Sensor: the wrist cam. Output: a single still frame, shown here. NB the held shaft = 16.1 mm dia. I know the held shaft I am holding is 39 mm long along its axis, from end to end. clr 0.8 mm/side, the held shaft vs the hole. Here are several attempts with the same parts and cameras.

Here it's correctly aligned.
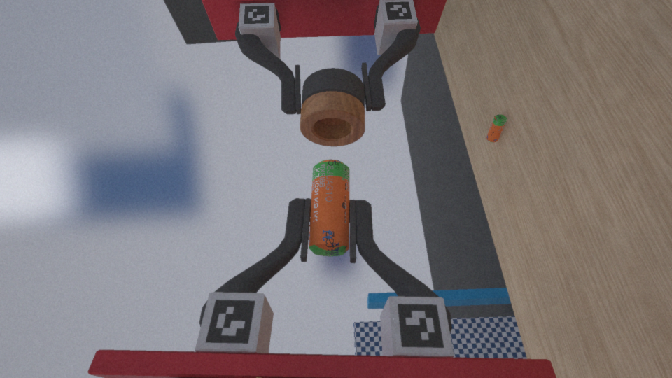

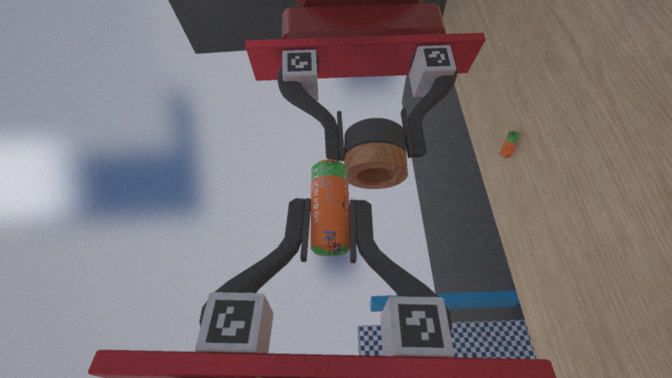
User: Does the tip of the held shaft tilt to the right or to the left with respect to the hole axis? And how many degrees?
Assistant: 2 degrees left
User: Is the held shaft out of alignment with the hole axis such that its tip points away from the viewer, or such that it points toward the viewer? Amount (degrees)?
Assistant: 1 degree toward
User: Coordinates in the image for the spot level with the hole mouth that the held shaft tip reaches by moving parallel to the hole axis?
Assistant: (329, 164)

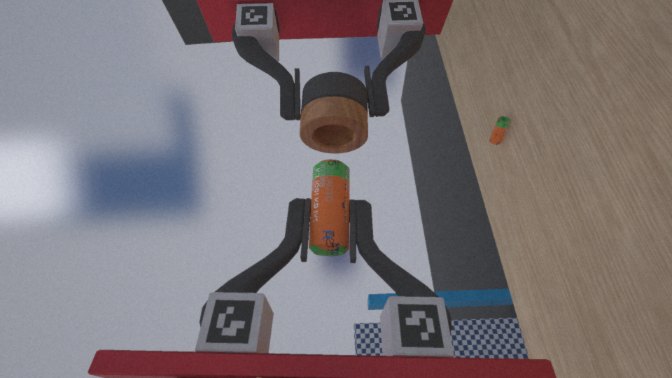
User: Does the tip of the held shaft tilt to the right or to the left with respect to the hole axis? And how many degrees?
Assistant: 0 degrees
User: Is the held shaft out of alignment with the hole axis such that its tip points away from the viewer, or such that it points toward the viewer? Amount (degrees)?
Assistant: 0 degrees
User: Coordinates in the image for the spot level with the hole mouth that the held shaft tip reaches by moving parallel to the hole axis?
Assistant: (332, 143)

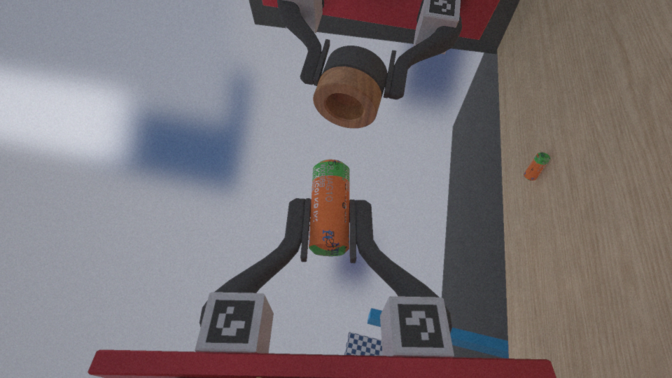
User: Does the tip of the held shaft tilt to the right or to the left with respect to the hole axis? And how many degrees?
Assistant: 15 degrees left
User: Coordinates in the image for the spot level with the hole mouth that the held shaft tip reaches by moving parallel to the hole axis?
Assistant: (347, 117)

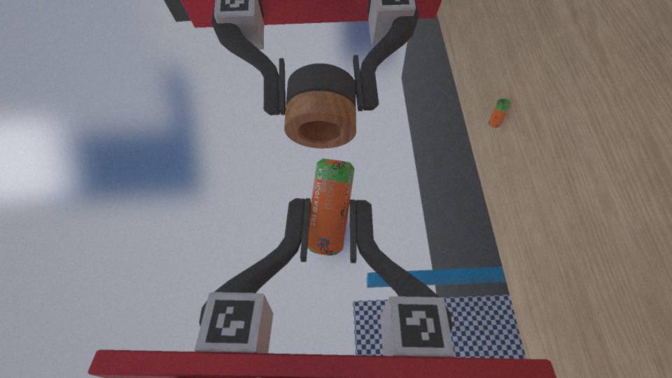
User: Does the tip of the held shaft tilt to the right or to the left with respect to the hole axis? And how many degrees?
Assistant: 7 degrees right
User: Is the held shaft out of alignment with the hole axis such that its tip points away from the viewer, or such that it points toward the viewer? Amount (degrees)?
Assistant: 21 degrees toward
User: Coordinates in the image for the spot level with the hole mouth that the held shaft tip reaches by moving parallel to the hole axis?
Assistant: (336, 136)

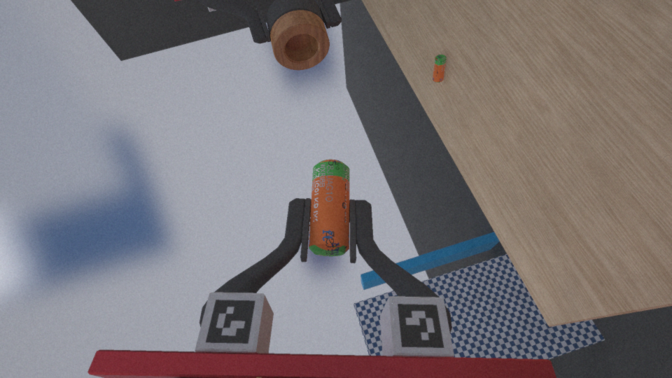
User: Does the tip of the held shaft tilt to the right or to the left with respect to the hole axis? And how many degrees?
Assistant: 15 degrees right
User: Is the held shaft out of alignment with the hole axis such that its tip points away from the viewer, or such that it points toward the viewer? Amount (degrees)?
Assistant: 2 degrees away
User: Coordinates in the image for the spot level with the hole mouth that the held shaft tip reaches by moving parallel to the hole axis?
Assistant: (299, 46)

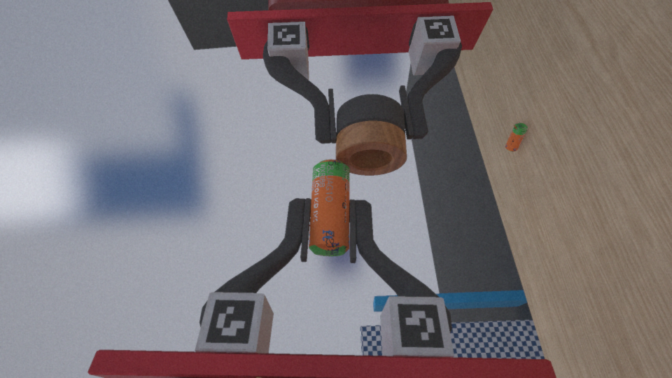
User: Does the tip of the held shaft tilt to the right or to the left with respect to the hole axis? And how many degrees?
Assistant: 0 degrees
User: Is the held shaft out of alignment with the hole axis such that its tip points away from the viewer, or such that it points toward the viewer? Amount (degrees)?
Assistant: 0 degrees
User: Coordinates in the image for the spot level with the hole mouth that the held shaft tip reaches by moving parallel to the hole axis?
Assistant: (331, 165)
